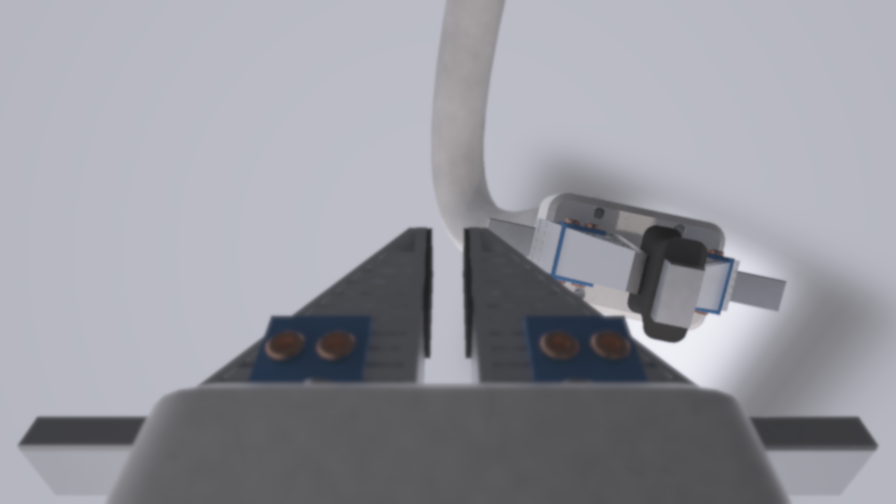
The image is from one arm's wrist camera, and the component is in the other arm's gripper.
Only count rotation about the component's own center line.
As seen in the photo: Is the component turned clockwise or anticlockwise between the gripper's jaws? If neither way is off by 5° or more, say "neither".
neither

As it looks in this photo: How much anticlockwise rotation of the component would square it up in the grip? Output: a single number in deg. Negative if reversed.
-2

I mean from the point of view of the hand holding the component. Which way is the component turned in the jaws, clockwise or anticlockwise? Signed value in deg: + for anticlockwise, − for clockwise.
-2
